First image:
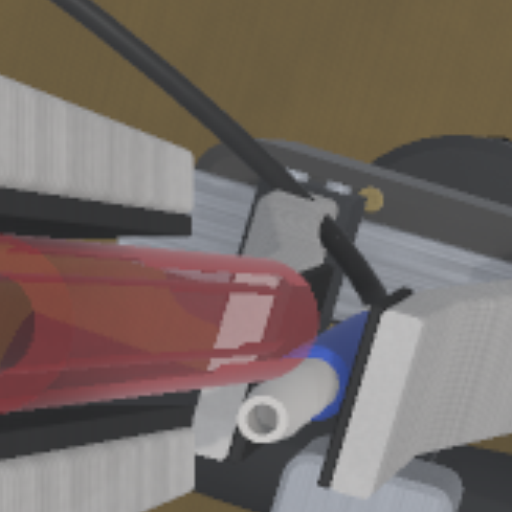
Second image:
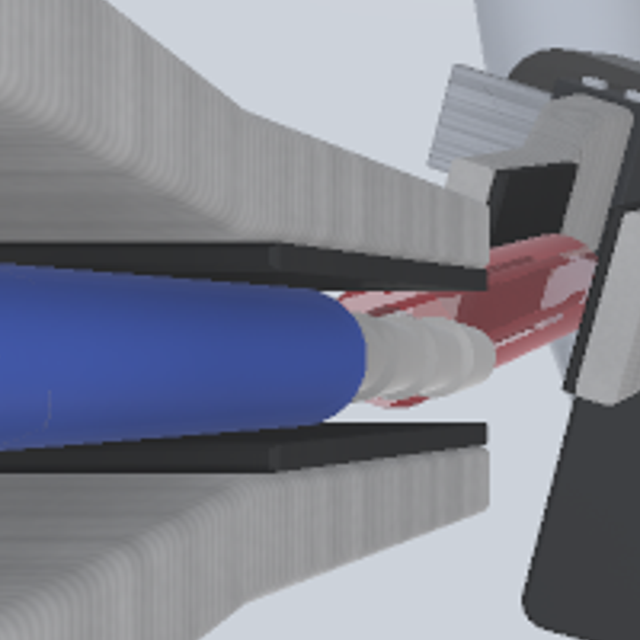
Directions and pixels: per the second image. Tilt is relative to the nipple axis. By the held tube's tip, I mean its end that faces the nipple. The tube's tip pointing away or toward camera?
toward
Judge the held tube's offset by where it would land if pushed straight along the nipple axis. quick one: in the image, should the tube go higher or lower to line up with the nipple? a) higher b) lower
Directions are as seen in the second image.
b
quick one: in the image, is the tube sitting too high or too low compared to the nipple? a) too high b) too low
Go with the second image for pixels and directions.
a
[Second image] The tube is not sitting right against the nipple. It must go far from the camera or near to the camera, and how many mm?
Near to the camera, by 11.9 mm.
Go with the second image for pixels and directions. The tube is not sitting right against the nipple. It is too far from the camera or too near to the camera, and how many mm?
Too far from the camera, by 11.9 mm.
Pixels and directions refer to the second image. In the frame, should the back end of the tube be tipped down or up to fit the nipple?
down
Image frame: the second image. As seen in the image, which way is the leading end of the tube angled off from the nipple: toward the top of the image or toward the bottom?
bottom
